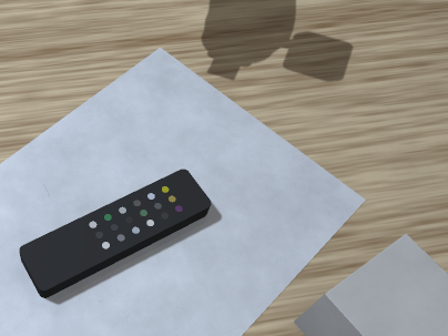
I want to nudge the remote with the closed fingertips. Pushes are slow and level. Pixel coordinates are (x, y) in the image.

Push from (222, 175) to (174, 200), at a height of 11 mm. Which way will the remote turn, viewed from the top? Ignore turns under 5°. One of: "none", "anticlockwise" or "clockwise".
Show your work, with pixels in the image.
In the image, it goes mostly left.
The center of mass is at (117, 230).
The push's line passes through the center of mass.
Pushing left, through the center of mass, slides it with almost no turn.
Answer: none
